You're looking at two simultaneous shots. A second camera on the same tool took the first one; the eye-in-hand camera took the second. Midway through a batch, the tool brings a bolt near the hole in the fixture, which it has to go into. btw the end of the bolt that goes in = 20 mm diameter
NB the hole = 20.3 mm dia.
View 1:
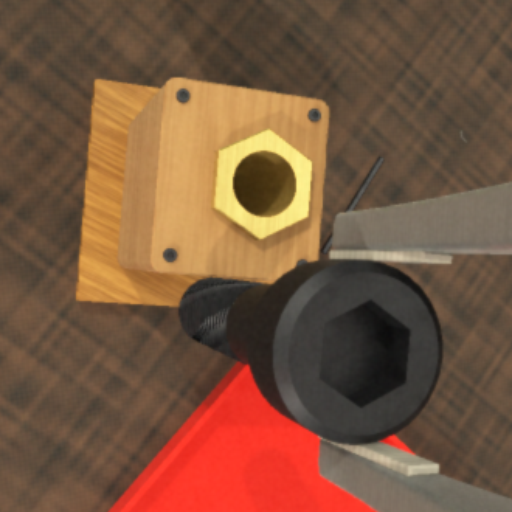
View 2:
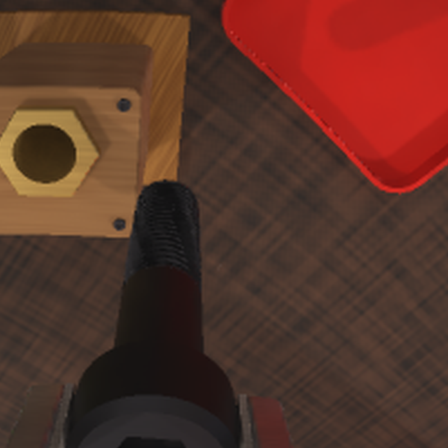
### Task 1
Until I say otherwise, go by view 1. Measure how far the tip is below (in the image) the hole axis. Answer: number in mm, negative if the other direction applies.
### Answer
+38
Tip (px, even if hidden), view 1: (210, 310)
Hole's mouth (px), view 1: (265, 184)
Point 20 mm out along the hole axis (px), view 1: (285, 178)
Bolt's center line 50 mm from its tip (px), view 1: (258, 324)
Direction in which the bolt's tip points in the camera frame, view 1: [-0.35, 0.00, 0.94]
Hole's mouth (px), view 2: (44, 154)
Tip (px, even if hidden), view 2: (167, 207)
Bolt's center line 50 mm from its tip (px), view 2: (162, 286)
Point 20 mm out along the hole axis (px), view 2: (31, 176)
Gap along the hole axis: 5 mm
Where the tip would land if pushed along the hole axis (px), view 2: (167, 201)
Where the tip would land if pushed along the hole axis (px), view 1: (207, 309)
